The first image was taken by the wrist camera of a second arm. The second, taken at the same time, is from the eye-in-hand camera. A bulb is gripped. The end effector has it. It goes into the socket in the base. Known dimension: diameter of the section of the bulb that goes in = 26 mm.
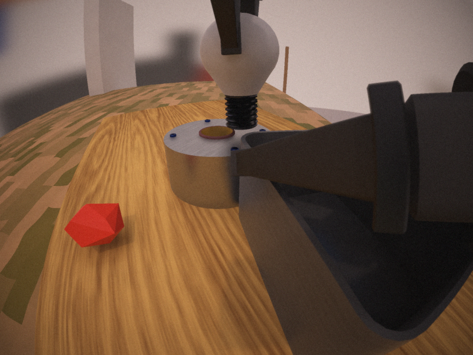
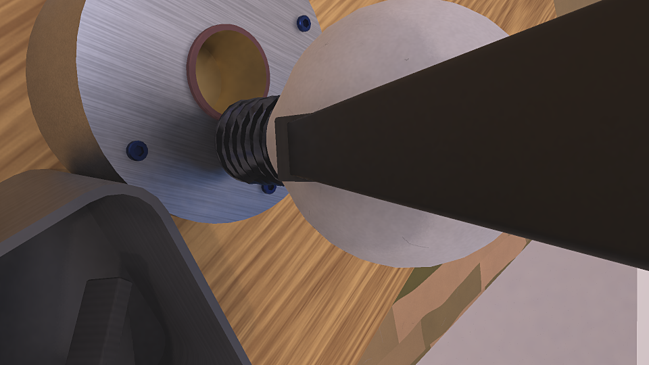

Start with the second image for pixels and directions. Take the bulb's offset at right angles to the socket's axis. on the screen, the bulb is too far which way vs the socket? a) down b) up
a
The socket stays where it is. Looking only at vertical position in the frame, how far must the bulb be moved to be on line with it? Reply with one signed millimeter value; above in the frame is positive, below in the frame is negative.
+20.9 mm
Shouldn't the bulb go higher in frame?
Yes
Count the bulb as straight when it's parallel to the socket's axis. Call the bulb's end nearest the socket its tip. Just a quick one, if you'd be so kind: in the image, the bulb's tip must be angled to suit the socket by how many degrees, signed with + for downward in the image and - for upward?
-3°
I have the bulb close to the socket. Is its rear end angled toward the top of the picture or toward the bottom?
Top
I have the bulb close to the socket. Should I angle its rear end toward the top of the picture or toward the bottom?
Bottom
